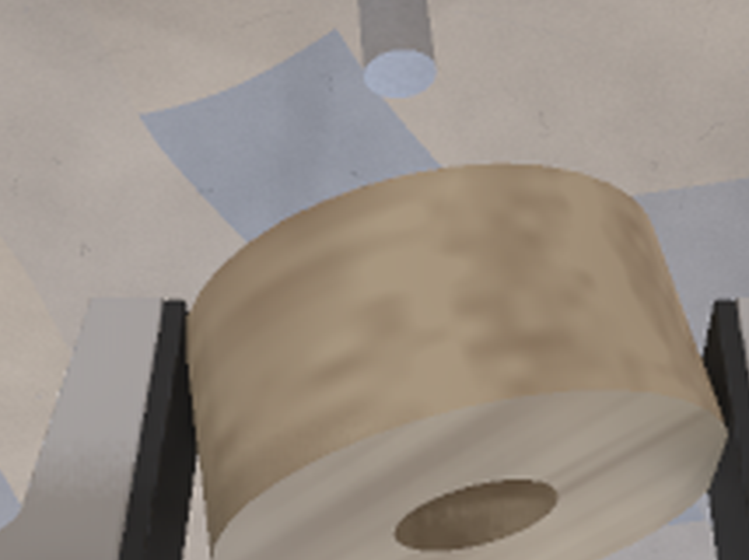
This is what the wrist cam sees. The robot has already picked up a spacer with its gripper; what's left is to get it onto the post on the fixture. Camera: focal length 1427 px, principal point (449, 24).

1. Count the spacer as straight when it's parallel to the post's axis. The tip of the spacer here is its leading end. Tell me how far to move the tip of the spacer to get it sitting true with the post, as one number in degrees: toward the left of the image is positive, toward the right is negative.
-6°
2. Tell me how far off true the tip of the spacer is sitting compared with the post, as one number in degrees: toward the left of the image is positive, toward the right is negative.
6°
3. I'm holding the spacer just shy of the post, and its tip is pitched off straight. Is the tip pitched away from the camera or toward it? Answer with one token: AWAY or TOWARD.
TOWARD
